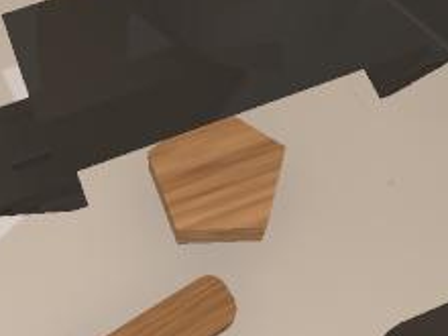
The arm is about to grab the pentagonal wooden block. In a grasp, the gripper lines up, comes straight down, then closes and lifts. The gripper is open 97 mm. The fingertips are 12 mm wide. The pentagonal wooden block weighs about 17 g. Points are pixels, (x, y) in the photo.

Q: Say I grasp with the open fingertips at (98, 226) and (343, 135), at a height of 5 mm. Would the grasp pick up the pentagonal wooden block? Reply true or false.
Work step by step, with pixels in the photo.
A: Way in: clear.
The fingers overlap it by 13 mm from their tips.
Width at the pads: 46 mm
Once gripped, the pads press on it head-on.
Weight: about 17 g
Center of mass: (216, 179), 3 mm horizontally from the middle of where it's gripped
The pads can hold that.
Answer: true
